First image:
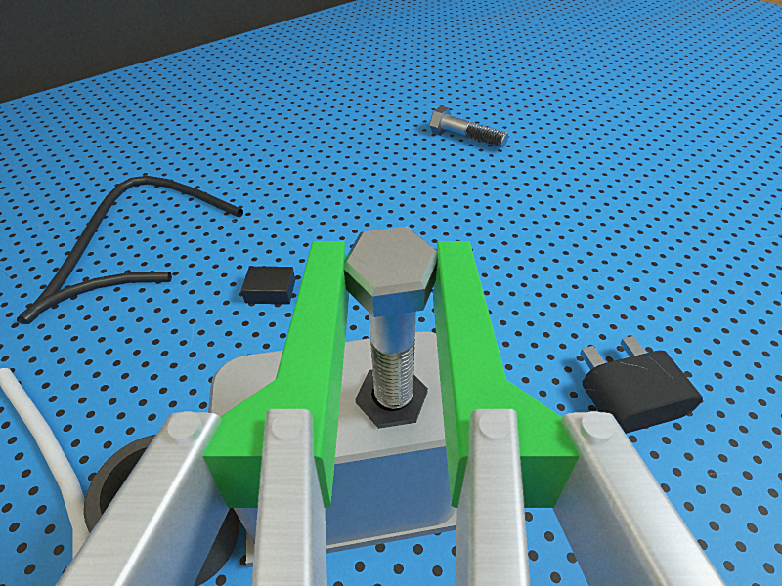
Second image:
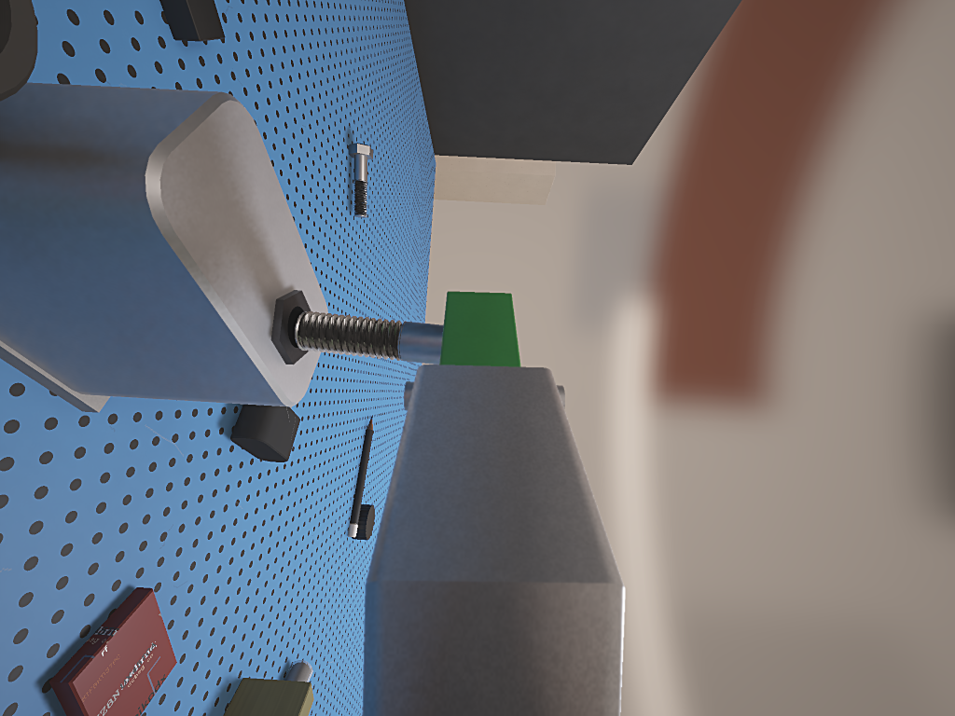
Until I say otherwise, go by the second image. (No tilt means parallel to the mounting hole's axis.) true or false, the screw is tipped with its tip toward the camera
false
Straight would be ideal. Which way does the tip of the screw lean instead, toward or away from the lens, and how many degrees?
Away from the lens, 3.9°
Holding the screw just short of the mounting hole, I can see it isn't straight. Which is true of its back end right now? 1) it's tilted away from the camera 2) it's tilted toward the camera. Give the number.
2
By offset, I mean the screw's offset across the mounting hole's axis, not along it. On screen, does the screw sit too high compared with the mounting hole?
No
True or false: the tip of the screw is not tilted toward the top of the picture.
False
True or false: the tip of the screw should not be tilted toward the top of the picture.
True
